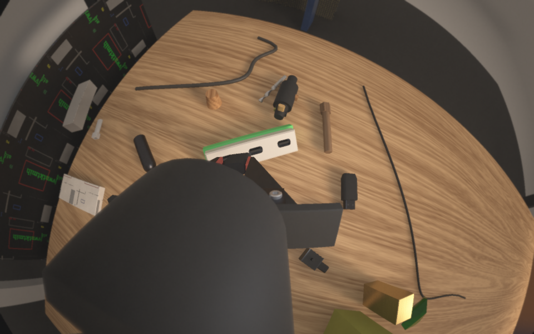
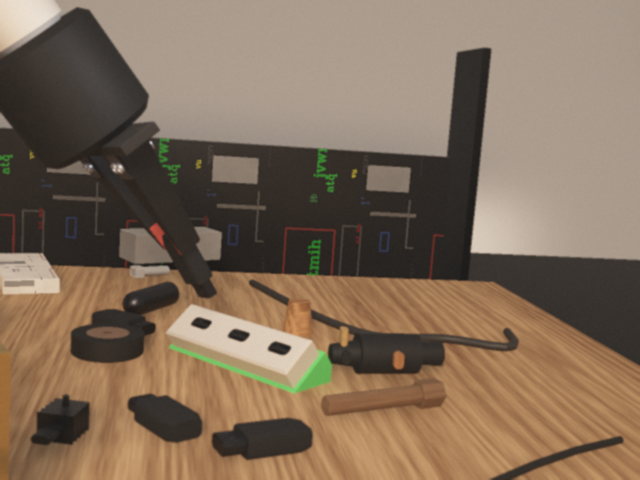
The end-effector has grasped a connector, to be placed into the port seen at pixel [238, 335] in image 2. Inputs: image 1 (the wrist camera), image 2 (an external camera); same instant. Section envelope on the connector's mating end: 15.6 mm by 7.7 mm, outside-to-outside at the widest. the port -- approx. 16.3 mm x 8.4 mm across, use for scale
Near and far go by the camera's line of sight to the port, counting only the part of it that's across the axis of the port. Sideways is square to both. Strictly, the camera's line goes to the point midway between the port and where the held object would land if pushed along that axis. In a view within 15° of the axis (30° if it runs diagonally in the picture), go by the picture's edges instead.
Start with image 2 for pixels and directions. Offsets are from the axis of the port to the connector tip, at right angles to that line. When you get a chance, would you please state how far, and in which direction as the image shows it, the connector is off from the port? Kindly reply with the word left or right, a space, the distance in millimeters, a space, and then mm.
left 3.6 mm
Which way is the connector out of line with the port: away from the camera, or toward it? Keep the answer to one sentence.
It is out of line away from the camera.
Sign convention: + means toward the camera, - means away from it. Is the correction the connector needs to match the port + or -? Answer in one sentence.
The correction is +.
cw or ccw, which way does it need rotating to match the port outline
ccw
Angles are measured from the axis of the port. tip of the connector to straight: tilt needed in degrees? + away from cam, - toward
+16.0°
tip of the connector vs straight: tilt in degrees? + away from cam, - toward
-16.0°
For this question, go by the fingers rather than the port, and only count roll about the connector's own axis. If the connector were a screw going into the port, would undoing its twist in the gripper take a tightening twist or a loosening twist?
It would take a tightening twist of 6.3 degrees.
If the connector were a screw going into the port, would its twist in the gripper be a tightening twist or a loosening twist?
It would be a loosening twist of 6.3 degrees.
